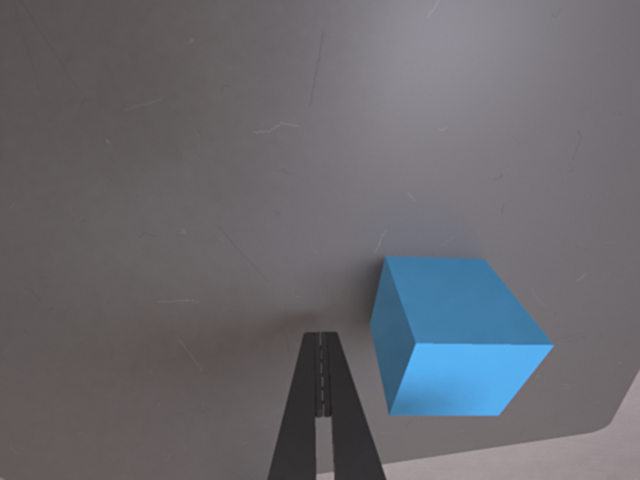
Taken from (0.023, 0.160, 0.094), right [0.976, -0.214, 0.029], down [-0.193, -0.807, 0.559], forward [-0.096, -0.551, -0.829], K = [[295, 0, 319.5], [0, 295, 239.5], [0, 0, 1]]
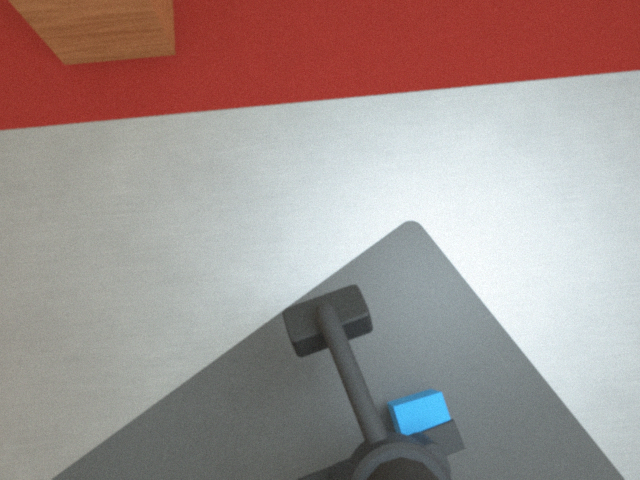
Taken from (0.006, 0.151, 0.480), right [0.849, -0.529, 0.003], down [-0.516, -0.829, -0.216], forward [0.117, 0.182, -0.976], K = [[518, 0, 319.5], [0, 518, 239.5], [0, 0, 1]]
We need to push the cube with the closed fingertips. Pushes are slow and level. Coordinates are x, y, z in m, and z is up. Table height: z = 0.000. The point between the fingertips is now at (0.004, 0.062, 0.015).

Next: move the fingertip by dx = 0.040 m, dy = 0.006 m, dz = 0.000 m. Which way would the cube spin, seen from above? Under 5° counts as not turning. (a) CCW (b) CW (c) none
b
